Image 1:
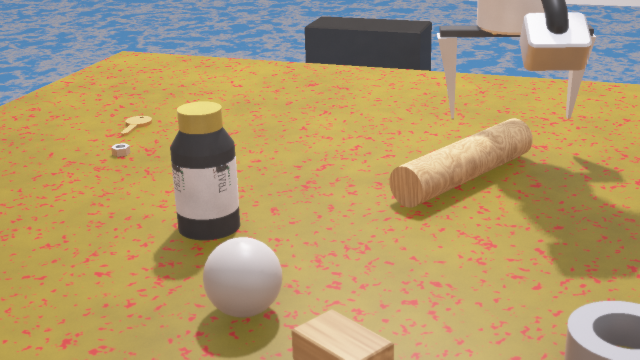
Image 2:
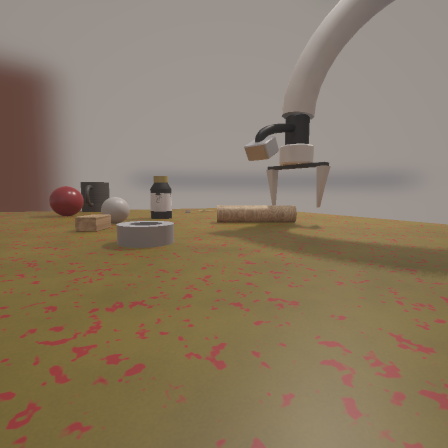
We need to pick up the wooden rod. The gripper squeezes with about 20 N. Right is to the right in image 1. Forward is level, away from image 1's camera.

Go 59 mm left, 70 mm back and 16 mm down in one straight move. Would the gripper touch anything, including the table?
No.
